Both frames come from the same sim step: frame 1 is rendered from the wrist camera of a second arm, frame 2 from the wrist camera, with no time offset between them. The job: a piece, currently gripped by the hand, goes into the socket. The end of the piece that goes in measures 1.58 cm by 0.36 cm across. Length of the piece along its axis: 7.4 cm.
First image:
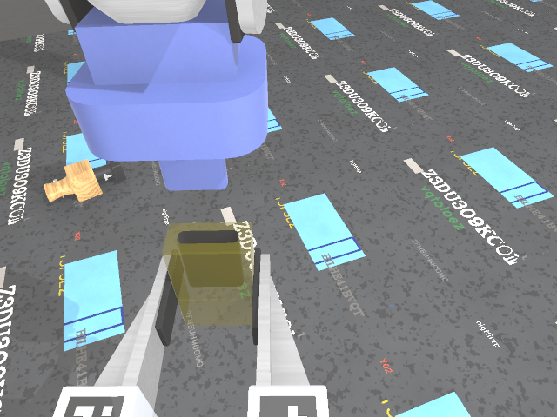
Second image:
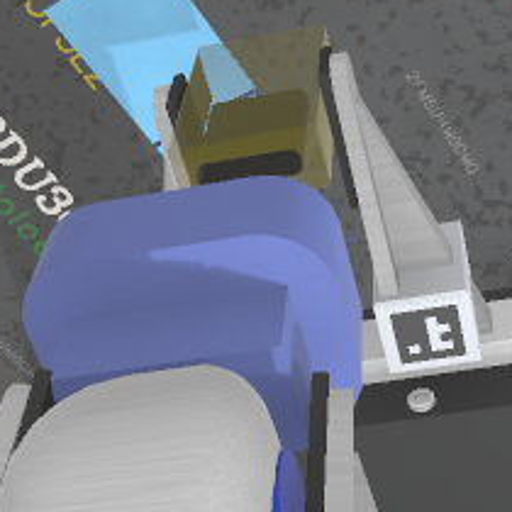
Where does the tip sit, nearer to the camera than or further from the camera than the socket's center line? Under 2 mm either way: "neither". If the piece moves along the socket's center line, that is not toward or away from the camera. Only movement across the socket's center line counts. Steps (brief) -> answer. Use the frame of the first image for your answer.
The first image: tip at (197, 185), socket at (207, 236)
The second image: tip at (224, 202), socket at (249, 169)
Let g be the gap along the axis, d the offset away from the first image's camera, and s the offset to the right in the first image
s ≈ -0.1 mm
In the first image it looks 13.3 mm out along the axis: 0.68 g + 0.73 d = 13.3
In the second image it looks 5.2 mm out along the axis: 0.53 g - 0.67 d - 0.52 s = 5.2
Solving: g = 15.0 mm, d = 4.2 mm
Final answer: further
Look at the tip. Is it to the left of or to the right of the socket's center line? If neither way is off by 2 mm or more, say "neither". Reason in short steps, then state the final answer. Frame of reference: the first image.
Tip at (197, 185), socket at (207, 236)
Gap along the axis ≈ 15.0 mm
Pushed straight in, it lands at (205, 226)
Its miss has a component of 0.2 px to the left
Scale that way ≈ 3.67 px/mm
Offset = 0.2 / 3.67 = 0.1 mm
Final answer: neither
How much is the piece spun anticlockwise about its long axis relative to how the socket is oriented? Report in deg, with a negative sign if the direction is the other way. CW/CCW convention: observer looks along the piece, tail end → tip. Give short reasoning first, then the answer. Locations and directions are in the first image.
Across its tip, its midline runs from (168, 186) to (226, 184)
Matched to the socket, that would run from (168, 186) to (226, 184)
So it's rolled about 0°
Final answer: 0
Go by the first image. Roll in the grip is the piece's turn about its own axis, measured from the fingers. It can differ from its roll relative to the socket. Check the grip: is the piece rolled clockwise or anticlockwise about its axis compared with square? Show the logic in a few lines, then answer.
Across its tip, its midline runs from (168, 186) to (226, 184)
Square in the fingers, that would run from (169, 182) to (225, 189)
So it's rolled about 12° anticlockwise
Final answer: anticlockwise
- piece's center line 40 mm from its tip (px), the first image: (164, 25)
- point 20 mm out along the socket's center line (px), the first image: (196, 181)
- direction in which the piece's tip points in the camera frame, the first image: [0.04, 0.73, 0.69]
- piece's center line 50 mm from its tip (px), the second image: (172, 462)
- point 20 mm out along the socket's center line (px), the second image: (236, 244)
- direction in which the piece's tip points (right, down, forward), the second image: [0.03, -0.56, 0.83]
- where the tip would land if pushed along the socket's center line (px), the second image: (235, 148)
